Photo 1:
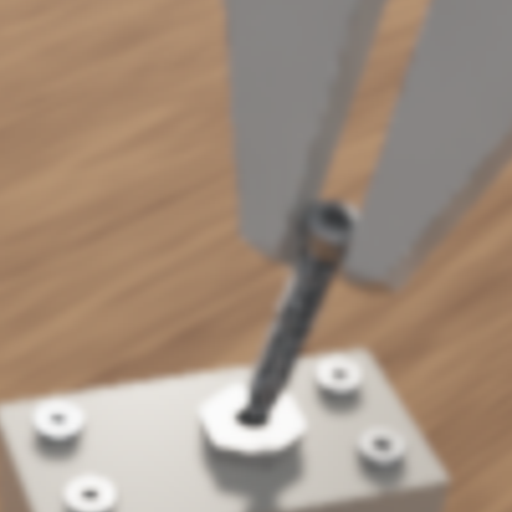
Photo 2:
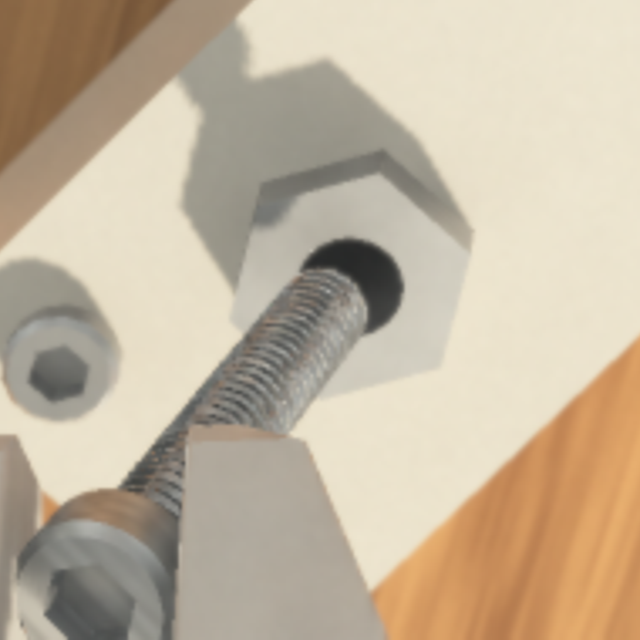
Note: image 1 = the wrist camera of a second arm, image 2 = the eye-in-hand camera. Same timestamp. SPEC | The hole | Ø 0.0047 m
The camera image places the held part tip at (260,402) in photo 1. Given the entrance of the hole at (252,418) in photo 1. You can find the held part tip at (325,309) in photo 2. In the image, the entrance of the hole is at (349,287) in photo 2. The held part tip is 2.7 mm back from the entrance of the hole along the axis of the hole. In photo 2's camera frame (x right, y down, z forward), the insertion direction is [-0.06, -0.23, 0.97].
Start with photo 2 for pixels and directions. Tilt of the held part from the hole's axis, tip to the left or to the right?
right
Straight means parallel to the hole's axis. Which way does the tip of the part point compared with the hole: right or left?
Right
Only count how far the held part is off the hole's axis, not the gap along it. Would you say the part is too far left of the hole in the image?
Yes
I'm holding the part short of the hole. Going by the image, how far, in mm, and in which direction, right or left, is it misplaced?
0.9 mm, left
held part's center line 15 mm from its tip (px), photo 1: (305,295)
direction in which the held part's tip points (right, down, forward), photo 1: [-0.29, 0.63, 0.72]
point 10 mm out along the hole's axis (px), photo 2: (331,391)
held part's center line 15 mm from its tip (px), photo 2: (195,473)
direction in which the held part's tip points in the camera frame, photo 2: [0.19, -0.22, 0.96]
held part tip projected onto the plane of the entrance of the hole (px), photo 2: (330,283)
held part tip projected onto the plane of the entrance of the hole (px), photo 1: (258,422)
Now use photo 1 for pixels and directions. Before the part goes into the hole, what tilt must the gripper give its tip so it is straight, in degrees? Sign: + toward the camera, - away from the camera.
+5.8°
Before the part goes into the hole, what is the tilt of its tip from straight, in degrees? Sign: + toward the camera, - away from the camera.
-5.8°
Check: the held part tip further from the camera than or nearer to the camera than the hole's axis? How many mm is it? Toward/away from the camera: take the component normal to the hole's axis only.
0.6 mm nearer
